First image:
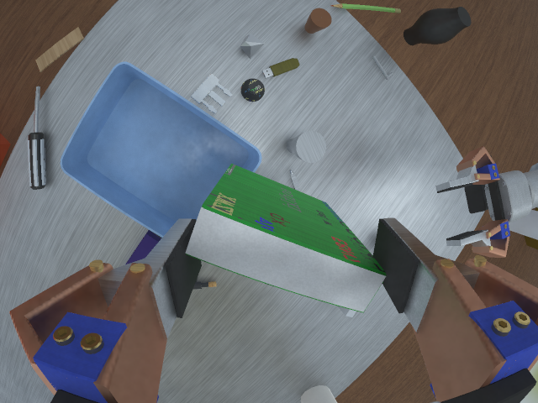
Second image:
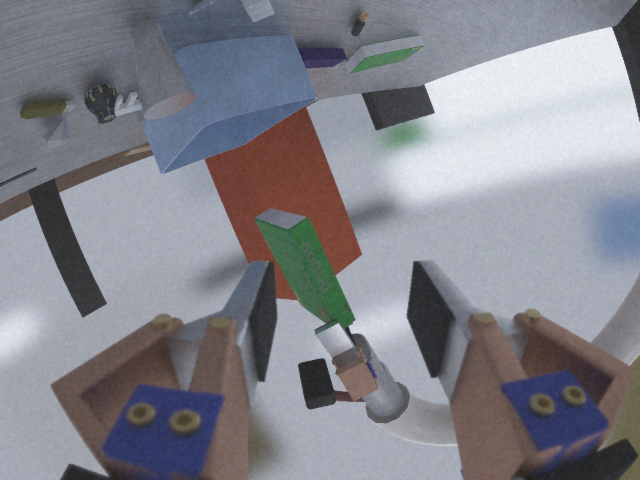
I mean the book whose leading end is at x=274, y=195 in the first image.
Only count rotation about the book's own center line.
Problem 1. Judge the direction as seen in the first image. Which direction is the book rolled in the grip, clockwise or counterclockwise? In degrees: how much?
23.1° clockwise
